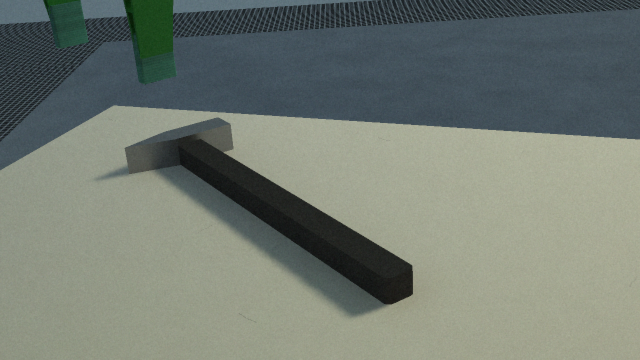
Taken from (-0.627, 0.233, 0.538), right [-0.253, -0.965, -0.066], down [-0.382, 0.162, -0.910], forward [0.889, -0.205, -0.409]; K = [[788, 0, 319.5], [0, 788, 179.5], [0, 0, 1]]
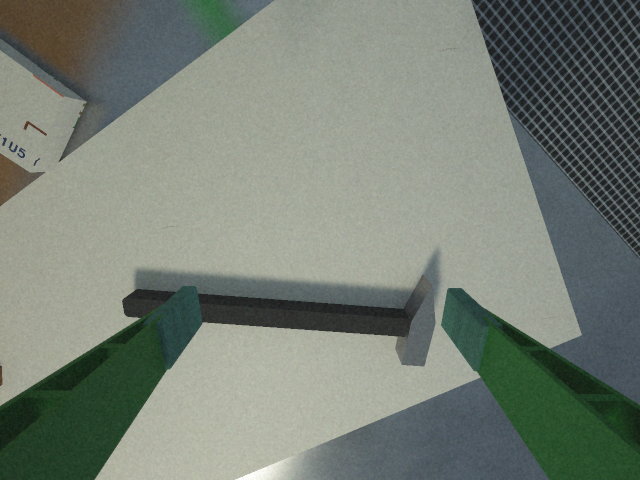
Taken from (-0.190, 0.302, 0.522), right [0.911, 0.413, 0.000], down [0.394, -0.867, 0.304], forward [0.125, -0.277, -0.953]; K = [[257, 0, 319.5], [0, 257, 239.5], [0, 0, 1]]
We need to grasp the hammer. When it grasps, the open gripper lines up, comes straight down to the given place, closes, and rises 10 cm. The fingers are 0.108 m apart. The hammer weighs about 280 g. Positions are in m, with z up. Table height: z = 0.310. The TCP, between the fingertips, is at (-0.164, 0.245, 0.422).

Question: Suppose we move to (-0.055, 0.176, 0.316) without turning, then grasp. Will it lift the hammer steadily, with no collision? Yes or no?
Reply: Yes

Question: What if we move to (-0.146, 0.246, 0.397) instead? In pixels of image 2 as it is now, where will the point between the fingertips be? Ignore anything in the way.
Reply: (352, 291)

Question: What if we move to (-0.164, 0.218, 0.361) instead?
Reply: (305, 288)

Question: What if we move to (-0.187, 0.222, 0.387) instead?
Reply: (268, 290)

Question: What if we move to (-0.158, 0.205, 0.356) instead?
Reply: (305, 303)

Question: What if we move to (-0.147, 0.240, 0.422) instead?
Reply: (349, 328)

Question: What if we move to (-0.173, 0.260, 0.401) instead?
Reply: (316, 253)

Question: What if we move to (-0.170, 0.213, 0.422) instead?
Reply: (281, 354)

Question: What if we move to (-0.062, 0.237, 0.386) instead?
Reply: (461, 342)
